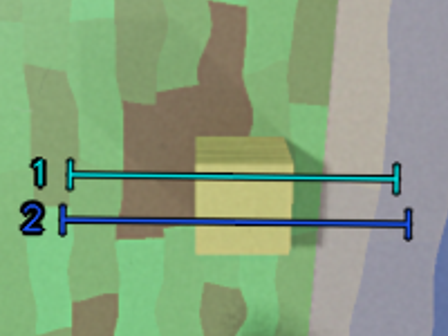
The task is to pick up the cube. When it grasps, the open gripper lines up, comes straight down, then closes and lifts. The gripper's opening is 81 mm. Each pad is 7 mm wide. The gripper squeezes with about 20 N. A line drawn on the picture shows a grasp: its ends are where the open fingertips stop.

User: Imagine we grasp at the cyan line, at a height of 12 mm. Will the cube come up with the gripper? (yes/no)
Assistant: yes
